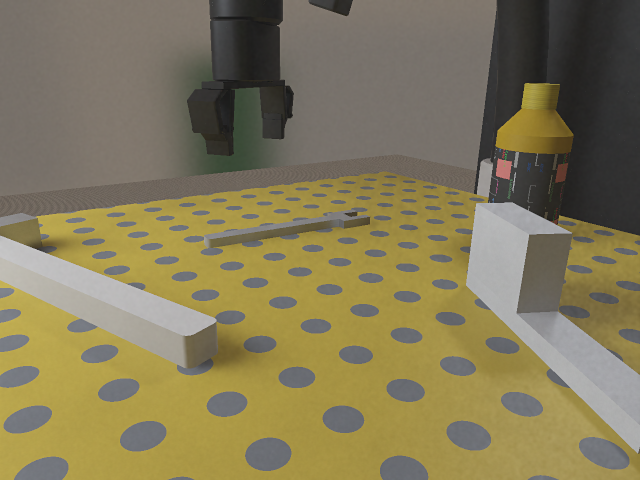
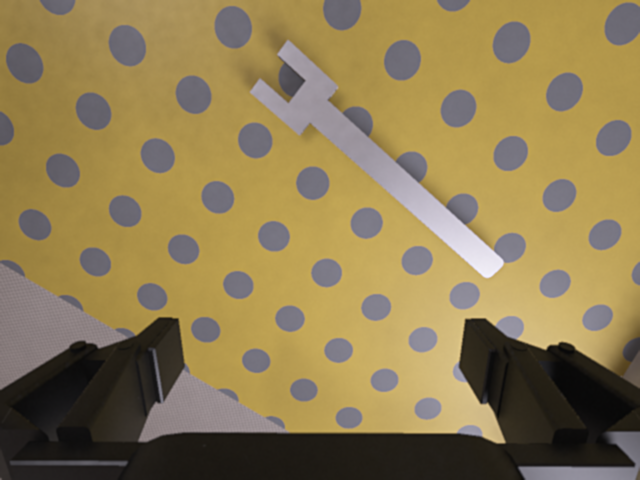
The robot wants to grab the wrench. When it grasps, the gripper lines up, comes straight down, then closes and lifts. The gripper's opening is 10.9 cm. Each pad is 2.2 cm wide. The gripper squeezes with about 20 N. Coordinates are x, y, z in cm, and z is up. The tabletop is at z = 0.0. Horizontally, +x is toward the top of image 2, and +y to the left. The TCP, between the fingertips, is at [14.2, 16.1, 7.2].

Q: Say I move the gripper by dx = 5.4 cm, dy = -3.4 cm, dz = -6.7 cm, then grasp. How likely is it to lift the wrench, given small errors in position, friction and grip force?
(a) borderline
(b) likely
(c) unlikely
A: b
